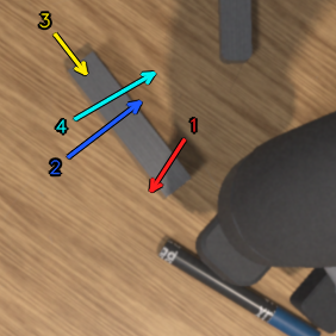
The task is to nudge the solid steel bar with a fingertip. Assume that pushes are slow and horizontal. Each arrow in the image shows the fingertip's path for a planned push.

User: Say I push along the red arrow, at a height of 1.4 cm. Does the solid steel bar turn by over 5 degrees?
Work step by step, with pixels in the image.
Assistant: The push goes from (184, 140) to (151, 190).
In the image, it goes mostly down.
The center of mass is at (128, 126).
The push's line passes right of the center of mass.
Pushing down, right of the center of mass, turns it clockwise.
Answer: Yes
